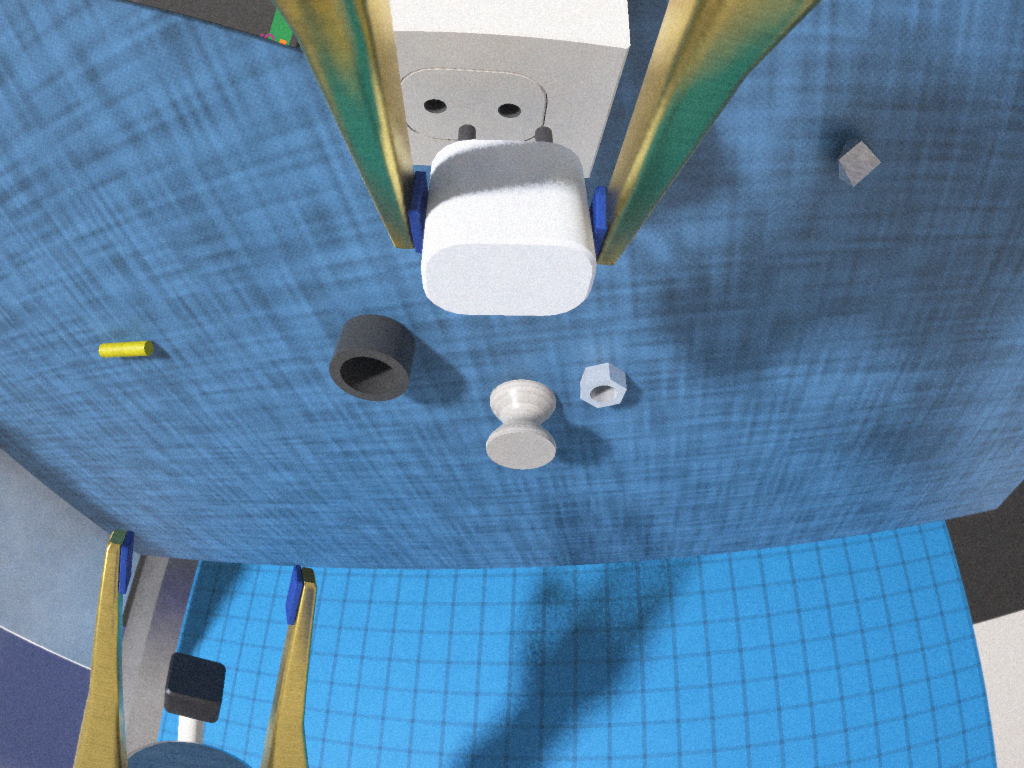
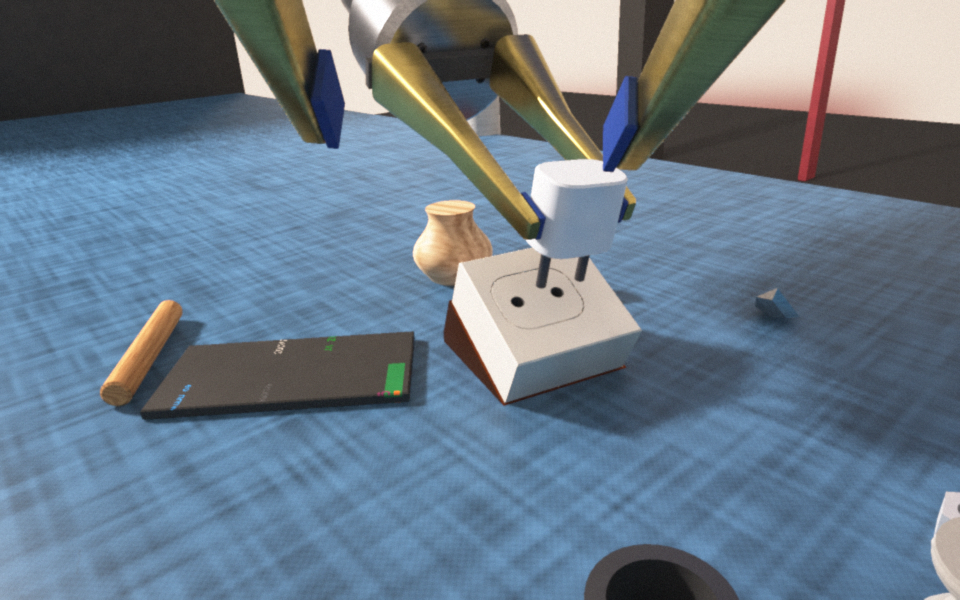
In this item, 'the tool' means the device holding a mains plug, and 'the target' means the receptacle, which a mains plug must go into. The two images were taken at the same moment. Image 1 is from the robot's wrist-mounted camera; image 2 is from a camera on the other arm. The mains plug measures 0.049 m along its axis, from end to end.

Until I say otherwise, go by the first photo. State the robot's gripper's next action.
Swing the mains plug's tail end 3° left and 16° to the far side, pivoting on its tip. Move the mains plug 9.0 mm left. Then push it straight in.
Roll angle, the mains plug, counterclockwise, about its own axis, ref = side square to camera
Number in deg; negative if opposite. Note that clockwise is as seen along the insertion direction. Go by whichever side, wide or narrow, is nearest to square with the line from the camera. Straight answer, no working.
-3
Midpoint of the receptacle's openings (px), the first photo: [472, 108]
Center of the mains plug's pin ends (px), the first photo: [505, 130]
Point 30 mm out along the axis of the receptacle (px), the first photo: [459, 207]
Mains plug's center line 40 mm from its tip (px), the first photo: [507, 248]
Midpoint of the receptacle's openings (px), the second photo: [537, 297]
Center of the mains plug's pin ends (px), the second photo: [560, 283]
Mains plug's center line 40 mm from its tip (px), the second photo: [577, 193]
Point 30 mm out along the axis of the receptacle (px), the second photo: [554, 245]
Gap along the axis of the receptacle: 6.3 mm
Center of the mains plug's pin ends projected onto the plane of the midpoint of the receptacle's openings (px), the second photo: [556, 293]
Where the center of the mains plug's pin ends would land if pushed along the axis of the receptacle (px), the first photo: [507, 111]
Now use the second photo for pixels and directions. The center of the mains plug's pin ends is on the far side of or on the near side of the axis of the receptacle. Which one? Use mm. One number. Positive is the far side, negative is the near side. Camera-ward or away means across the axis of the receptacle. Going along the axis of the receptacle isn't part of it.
5.7
